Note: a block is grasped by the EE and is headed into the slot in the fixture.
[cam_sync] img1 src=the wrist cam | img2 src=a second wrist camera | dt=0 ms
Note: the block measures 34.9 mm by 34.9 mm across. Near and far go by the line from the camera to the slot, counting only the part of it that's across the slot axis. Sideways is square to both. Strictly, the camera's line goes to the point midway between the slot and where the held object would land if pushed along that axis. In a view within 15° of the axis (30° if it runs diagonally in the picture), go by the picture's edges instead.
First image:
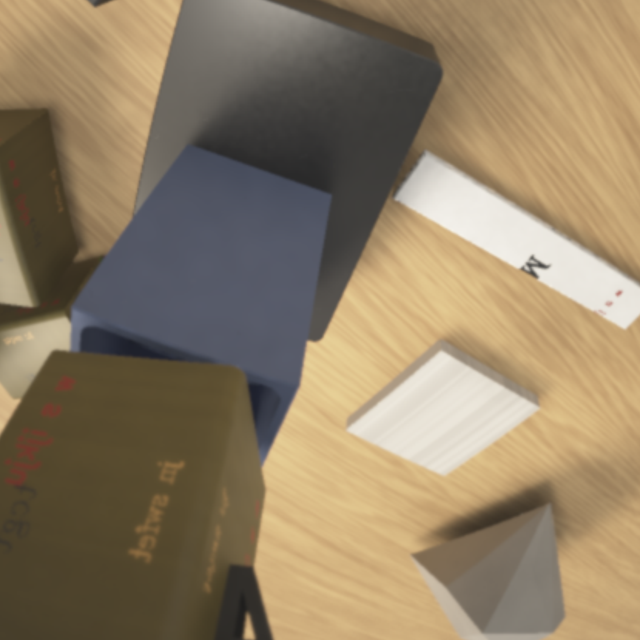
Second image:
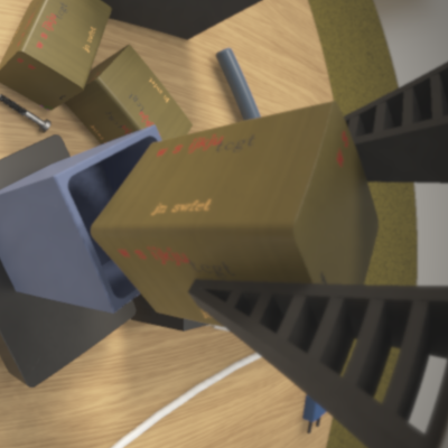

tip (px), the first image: (160, 431)
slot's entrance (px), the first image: (166, 420)
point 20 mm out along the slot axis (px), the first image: (137, 506)
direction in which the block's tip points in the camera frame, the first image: [0.00, -0.44, 0.90]
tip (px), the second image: (159, 227)
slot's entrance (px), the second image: (139, 213)
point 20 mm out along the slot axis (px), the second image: (188, 207)
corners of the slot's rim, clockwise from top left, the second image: (63, 180), (154, 132), (197, 241), (117, 303)
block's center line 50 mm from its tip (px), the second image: (326, 226)
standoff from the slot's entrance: 6.4 mm
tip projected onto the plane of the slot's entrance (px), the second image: (145, 228)
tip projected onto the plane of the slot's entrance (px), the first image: (170, 405)
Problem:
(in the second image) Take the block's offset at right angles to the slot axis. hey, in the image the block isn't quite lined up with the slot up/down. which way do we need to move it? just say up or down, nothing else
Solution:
up
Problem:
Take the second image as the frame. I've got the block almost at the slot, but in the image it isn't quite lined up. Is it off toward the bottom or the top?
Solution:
bottom
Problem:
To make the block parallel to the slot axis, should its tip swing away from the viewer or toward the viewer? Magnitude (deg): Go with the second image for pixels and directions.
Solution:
away, 1.0 degrees
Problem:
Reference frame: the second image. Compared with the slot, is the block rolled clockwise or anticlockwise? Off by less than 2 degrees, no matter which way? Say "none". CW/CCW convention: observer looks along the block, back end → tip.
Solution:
anticlockwise
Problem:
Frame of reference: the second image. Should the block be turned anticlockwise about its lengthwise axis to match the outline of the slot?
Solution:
no
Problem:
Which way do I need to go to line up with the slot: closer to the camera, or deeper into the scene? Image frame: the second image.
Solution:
Closer to the camera.
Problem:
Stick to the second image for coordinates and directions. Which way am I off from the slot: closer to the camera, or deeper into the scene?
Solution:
Deeper into the scene.
